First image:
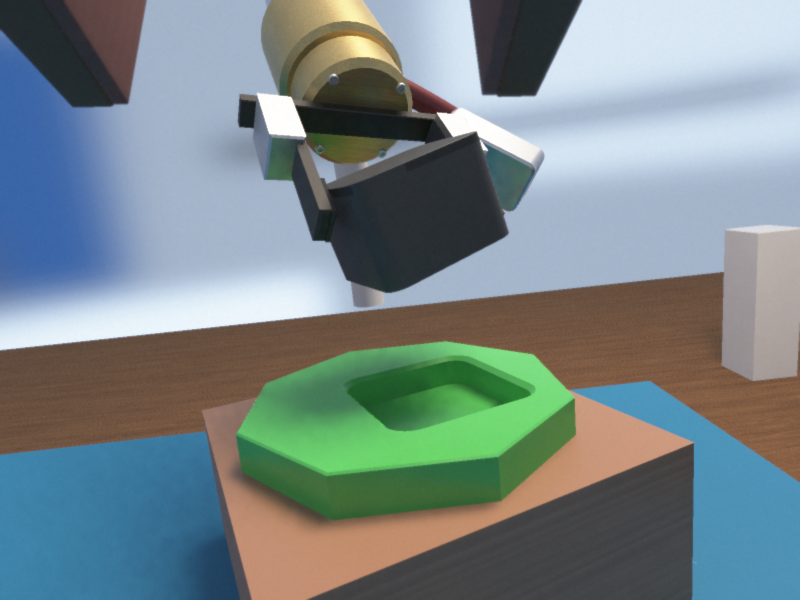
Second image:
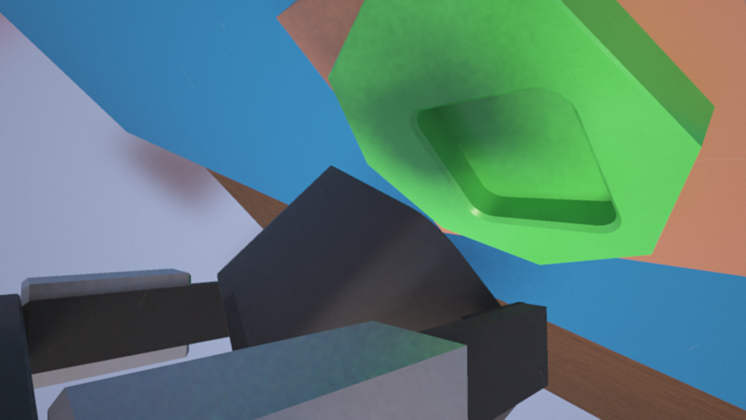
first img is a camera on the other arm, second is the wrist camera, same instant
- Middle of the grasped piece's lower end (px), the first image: x=422, y=256
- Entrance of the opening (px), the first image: x=433, y=386
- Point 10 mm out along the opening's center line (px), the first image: x=431, y=363
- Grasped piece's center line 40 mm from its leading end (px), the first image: x=389, y=166
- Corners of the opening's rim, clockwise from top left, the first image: x=341, y=383, x=458, y=354, x=540, y=390, x=398, y=433
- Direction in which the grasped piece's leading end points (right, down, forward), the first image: [0.35, 0.89, 0.30]
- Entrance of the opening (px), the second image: x=507, y=170
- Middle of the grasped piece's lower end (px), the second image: x=428, y=258
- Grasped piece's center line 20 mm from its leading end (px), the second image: x=375, y=315
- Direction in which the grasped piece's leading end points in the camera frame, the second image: [0.70, -0.70, 0.15]
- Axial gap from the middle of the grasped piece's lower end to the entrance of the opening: 51 mm
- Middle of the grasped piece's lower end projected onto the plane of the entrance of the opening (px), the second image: x=509, y=128
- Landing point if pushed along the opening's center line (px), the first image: x=433, y=369
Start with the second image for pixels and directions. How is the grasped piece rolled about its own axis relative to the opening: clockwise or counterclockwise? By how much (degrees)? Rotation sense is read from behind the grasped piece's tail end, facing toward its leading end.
0 degrees
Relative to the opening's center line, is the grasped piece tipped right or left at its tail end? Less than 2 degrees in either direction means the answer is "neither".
Left
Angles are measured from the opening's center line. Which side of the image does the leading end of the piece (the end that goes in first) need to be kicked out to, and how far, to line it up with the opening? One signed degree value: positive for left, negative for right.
12°
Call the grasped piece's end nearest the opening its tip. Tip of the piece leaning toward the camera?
Yes
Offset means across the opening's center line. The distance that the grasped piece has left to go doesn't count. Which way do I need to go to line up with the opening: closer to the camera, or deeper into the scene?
Deeper into the scene.
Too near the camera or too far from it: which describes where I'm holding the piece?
Too near the camera.
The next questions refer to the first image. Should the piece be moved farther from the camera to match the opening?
No
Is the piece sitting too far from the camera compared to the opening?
Yes
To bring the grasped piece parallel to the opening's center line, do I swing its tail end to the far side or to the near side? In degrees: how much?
Far side, 7 degrees
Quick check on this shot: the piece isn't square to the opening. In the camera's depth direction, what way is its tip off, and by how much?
Away from the camera, 7°
